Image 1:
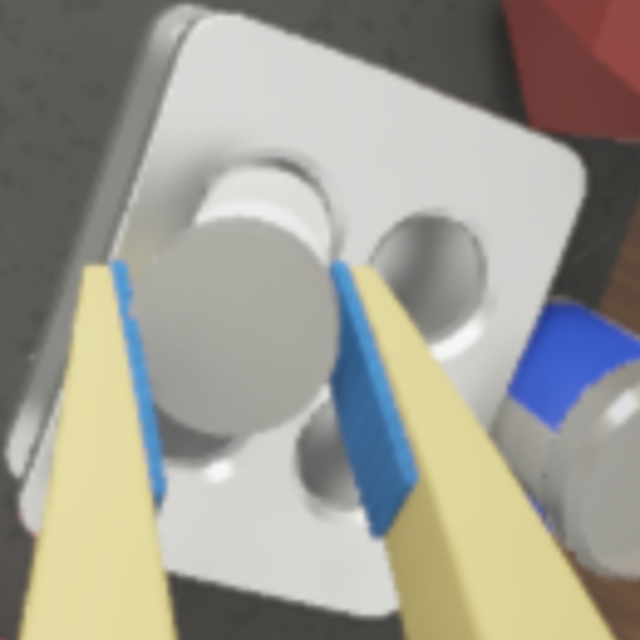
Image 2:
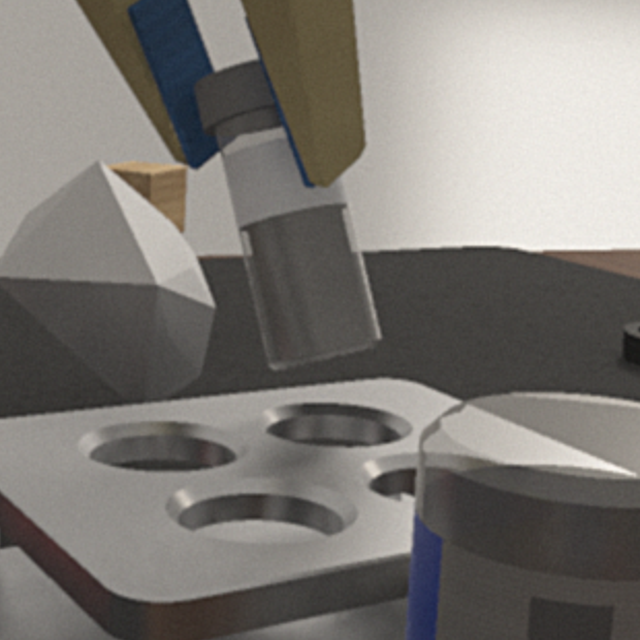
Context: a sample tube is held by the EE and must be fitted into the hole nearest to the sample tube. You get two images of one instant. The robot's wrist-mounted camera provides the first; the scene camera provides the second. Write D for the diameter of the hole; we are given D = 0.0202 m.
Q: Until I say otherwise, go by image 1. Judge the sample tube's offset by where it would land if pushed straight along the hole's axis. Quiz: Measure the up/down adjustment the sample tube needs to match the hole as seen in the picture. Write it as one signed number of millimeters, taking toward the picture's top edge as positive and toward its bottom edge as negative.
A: -2 mm
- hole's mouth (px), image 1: [269, 230]
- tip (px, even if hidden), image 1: [263, 233]
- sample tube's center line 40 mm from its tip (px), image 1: [235, 322]
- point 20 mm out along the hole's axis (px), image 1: [317, 268]
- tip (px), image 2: [326, 358]
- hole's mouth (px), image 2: [334, 423]
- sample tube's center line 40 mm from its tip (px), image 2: [267, 102]
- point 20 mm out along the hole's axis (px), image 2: [341, 291]
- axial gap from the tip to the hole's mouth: 9 mm
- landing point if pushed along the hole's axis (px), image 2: [323, 416]
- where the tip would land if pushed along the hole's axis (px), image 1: [244, 217]
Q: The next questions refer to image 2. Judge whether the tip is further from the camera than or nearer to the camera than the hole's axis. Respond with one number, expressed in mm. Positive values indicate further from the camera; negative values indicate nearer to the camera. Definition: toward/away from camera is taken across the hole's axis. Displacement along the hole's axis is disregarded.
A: 4
